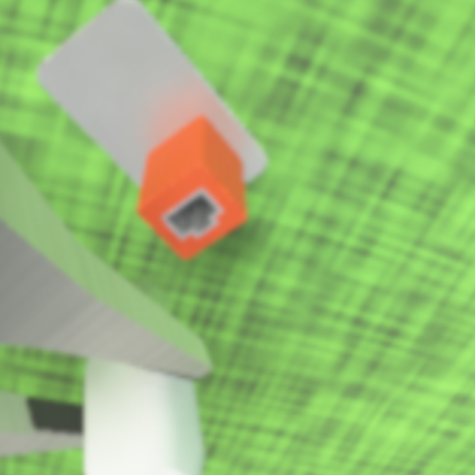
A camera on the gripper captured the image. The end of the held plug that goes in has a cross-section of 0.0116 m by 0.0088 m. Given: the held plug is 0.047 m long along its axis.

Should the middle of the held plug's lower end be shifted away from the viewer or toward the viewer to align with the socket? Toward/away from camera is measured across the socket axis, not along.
Away
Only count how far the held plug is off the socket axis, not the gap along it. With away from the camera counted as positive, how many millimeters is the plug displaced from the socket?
-13 mm
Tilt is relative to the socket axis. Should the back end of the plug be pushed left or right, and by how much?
Left, 5°
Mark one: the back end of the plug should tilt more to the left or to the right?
left
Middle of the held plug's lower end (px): (133, 304)
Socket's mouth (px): (192, 214)
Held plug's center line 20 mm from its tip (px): (137, 374)
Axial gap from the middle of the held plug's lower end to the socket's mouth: 58 mm
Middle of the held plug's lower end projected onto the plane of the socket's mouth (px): (153, 169)
